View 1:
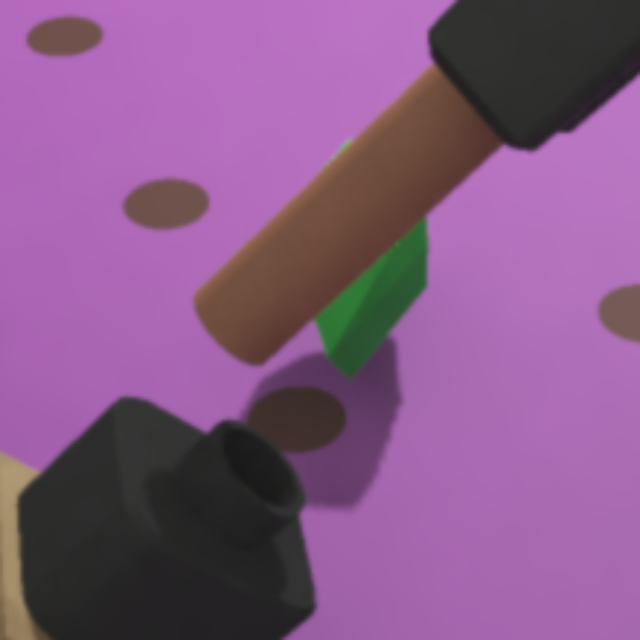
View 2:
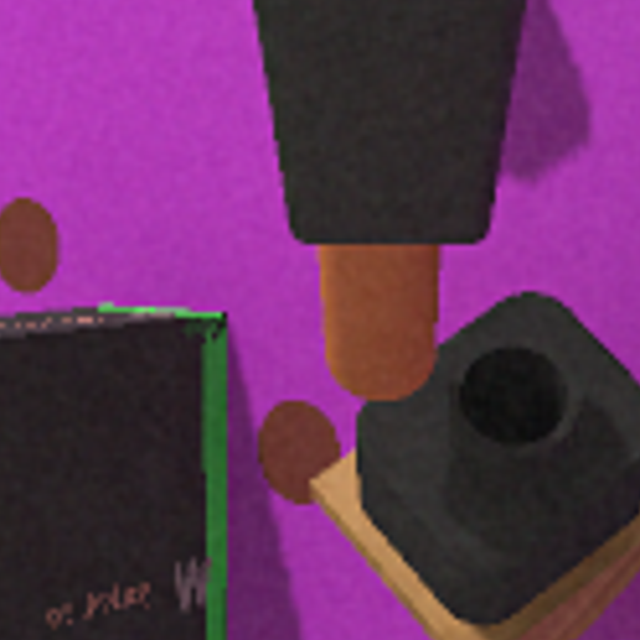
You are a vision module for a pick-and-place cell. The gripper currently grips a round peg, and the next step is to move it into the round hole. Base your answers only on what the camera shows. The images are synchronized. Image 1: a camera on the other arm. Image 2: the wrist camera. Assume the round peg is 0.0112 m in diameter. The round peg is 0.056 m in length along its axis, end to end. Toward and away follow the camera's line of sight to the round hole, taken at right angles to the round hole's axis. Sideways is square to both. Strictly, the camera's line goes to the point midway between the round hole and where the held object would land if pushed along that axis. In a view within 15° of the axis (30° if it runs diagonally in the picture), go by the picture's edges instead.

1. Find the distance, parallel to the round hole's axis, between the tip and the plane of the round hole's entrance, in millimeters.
8 mm
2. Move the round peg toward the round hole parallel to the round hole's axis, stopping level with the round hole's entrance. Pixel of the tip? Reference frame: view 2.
(381, 387)
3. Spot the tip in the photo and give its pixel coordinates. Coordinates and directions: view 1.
(230, 327)
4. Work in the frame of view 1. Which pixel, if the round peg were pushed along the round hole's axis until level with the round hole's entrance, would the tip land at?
(182, 373)
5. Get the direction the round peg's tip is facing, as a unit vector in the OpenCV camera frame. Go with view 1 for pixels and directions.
[-0.71, 0.59, 0.40]
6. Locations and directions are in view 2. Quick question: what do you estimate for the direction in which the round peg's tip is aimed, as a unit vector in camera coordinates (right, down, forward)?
[0.00, 0.43, 0.90]
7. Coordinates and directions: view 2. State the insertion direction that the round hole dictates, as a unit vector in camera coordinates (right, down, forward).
[0.00, 0.43, 0.90]
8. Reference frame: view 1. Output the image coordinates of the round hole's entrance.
(260, 467)
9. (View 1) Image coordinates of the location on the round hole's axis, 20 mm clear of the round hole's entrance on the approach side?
(381, 359)
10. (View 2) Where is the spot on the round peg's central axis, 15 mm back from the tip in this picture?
(379, 278)
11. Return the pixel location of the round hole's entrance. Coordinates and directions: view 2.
(514, 395)
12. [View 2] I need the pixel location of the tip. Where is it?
(380, 351)
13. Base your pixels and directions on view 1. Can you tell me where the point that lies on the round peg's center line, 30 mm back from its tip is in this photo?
(418, 151)
